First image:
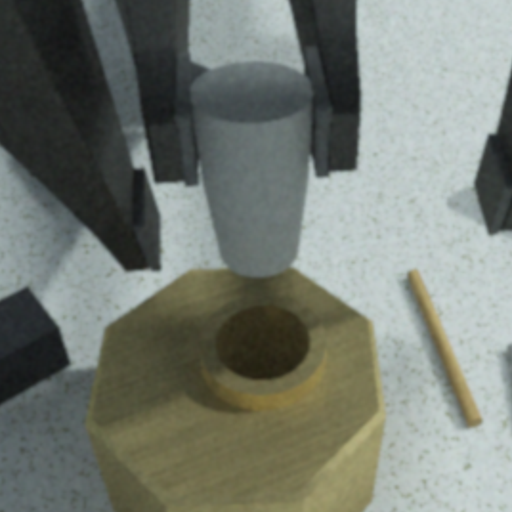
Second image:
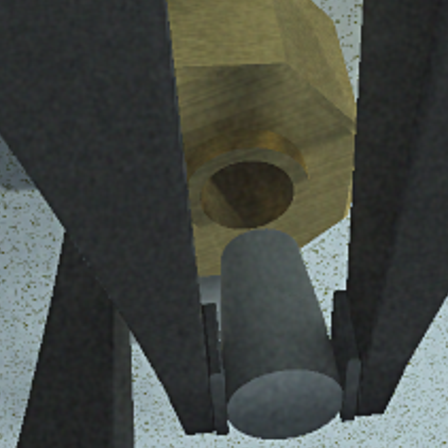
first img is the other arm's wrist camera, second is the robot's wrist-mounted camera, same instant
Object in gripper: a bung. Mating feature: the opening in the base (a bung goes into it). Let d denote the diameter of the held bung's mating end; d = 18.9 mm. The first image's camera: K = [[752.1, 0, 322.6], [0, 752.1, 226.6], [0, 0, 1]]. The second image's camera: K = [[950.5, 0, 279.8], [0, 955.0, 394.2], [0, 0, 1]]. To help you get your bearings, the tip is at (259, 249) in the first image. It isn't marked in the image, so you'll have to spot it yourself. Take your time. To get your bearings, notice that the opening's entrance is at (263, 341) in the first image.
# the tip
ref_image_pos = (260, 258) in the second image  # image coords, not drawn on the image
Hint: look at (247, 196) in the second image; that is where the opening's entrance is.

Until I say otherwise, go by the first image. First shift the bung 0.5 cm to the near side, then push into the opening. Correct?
Not yet. Swing the bung's rear end 3° to the near side, pivoting on its tip. Then make that move, and slide it straight in.
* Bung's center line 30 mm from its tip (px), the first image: (252, 114)
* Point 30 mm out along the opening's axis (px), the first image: (259, 235)
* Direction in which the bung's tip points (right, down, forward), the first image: [-0.02, 0.77, 0.64]
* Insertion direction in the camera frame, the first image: [-0.03, 0.73, 0.68]
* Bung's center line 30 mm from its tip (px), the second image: (281, 385)
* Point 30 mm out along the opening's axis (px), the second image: (266, 311)
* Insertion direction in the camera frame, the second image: [-0.14, -0.83, 0.53]
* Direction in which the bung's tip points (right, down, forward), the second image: [-0.13, -0.80, 0.58]
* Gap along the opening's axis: 2.1 cm
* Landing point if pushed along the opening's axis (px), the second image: (246, 177)
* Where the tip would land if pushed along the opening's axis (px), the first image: (261, 321)
